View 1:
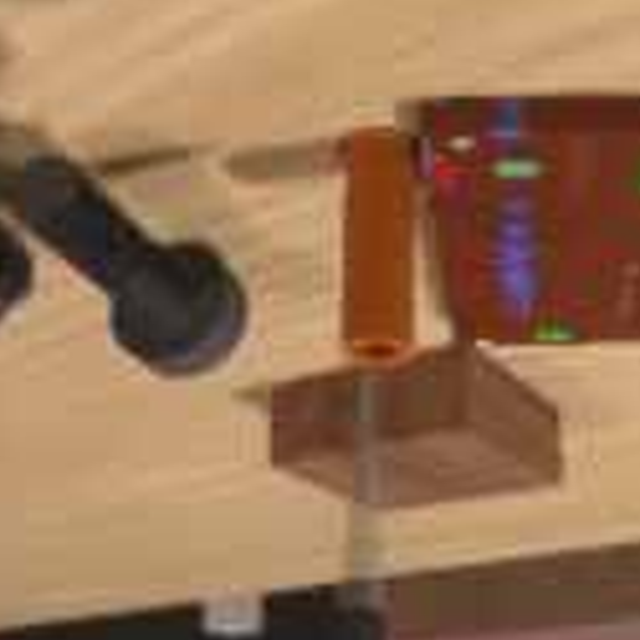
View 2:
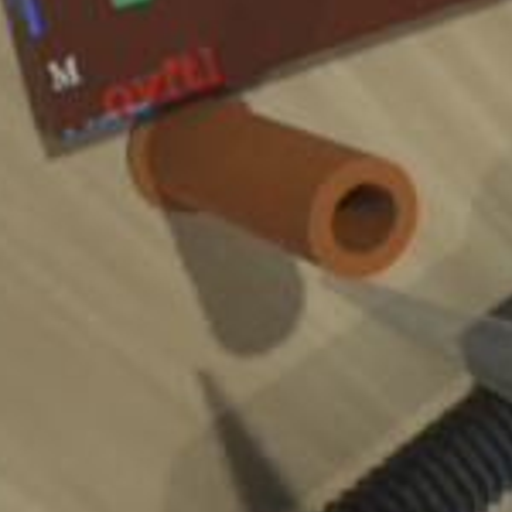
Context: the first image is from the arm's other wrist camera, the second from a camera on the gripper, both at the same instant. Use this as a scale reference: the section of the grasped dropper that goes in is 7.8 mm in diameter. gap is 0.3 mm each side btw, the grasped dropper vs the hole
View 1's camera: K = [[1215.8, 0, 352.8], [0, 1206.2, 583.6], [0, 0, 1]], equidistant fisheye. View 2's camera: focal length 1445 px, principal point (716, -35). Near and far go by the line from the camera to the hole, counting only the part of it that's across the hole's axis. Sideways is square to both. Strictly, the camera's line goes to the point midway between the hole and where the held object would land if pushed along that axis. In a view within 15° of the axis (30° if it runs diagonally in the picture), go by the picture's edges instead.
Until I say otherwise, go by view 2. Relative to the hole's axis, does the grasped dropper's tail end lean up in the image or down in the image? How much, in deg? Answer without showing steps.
2 deg up
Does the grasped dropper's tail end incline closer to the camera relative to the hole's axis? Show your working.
If it were straight, the grasped dropper would be seen about 33° from end-on
It's seen about 35° from end-on
Its tail end leans 35 - 33 = 2° farther from the camera, so its tip points closer to the camera
Answer: no
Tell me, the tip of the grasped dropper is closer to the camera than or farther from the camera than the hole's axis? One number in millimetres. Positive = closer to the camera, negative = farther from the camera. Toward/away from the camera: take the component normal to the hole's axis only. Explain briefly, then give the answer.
View 2: tip at (325, 278), hole at (364, 218)
View 1: tip at (365, 374), hole at (377, 351)
Let g be the gap along the axis, d the offset away from view 2's camera, and s the offset downward in view 2
s ≈ 7.4 mm
In view 2 it looks -1.0 mm out along the axis: 0.55 g + 0.83 d - 0.03 s = -1.0
In view 1 it looks 4.2 mm out along the axis: 0.92 g + 0.31 d - 0.23 s = 4.2
Solving: g = 8.7 mm, d = -6.7 mm
Answer: 6.7
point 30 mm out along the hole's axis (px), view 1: (375, 503)
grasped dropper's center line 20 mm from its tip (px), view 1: (364, 482)
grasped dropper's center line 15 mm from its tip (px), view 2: (408, 314)
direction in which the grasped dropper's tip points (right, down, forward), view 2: [-0.72, -0.08, 0.69]
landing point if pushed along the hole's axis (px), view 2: (286, 259)
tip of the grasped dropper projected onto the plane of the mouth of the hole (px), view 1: (366, 331)
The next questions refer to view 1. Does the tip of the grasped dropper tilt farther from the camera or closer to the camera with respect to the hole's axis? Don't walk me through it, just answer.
closer
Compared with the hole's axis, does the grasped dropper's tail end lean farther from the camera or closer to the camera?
farther
